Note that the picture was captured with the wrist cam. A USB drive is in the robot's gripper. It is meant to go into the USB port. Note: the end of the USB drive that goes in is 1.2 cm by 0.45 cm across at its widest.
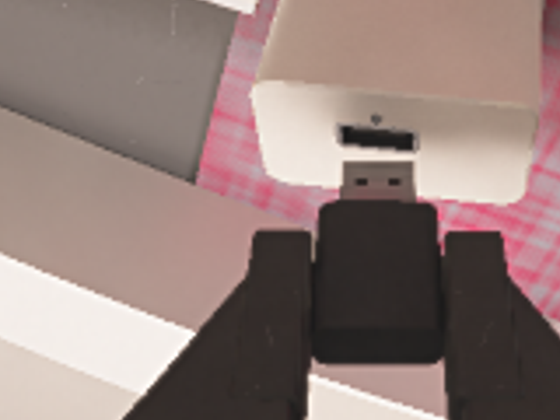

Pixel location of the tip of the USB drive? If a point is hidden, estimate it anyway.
(378, 170)

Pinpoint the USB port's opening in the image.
(377, 138)

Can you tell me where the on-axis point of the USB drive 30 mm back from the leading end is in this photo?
(377, 304)

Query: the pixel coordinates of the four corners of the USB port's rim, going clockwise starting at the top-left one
(339, 125), (414, 132), (413, 151), (341, 144)

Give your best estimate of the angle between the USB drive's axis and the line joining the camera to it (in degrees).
38.6°

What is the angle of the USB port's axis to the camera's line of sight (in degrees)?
51.9°

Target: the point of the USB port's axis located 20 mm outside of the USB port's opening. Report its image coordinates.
(359, 236)

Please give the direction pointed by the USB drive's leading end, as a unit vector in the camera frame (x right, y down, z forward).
[0.01, -0.60, 0.80]

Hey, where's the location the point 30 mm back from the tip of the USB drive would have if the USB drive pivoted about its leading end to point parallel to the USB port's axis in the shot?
(350, 332)

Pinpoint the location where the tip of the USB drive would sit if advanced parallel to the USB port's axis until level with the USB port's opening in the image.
(383, 137)

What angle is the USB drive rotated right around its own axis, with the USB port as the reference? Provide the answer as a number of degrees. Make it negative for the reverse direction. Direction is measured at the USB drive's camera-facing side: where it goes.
0.0

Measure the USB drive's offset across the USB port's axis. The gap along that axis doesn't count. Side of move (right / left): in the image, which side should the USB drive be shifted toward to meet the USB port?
Left

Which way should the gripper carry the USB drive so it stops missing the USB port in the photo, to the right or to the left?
It should carry it to the left.

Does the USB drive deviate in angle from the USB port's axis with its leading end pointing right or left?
Left

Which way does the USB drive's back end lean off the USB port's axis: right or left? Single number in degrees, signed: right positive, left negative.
+5.8

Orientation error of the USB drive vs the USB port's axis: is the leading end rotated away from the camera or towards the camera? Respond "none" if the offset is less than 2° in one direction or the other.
Away
